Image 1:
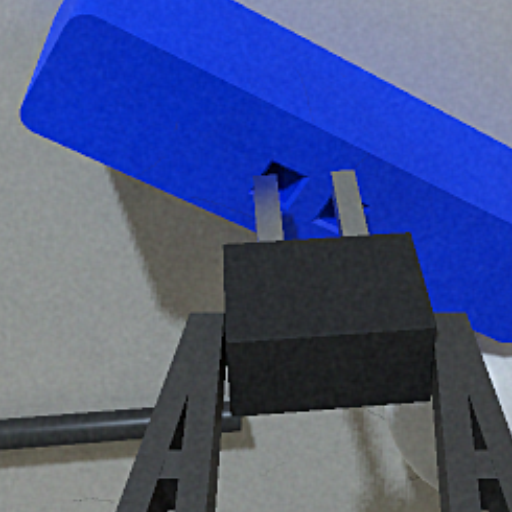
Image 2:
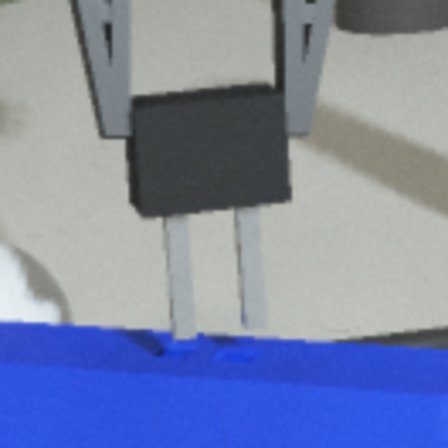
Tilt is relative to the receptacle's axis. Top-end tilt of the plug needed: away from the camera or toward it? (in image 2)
The top end needs tilting 2° toward the camera.
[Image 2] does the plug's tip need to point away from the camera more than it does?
yes
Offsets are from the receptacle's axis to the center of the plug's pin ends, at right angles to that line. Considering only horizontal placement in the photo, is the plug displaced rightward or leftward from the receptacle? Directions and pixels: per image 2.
It's displaced rightward.
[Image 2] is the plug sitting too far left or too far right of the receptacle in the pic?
too far right
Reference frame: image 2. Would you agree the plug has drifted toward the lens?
Yes
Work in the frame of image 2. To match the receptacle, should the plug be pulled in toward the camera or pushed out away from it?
Pushed out
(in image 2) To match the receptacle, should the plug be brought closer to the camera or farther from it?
Farther
